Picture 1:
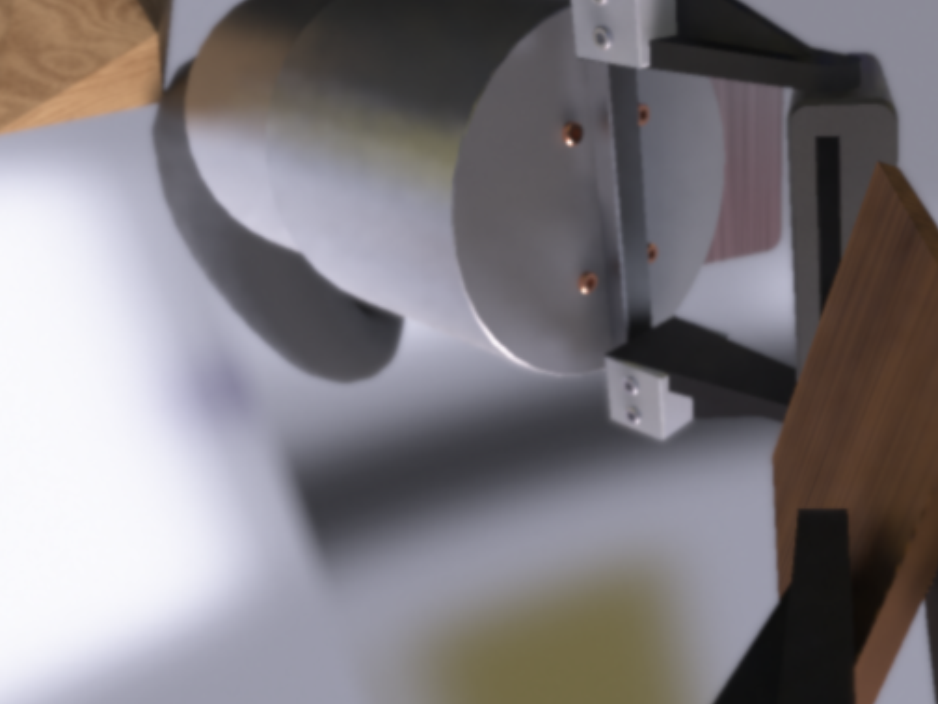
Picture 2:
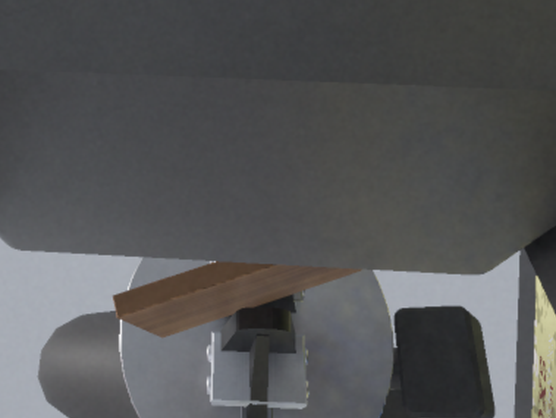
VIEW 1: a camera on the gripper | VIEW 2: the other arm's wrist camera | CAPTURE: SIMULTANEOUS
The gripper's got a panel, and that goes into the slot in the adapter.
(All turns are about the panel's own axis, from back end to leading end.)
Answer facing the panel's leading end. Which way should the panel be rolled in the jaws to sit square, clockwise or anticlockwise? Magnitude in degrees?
19° clockwise
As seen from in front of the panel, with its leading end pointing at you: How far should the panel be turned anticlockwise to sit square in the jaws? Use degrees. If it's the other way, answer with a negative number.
-19
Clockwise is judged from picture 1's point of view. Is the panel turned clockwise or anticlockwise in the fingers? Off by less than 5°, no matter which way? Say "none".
Clockwise
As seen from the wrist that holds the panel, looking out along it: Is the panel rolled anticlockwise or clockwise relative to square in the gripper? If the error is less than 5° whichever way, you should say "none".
Clockwise
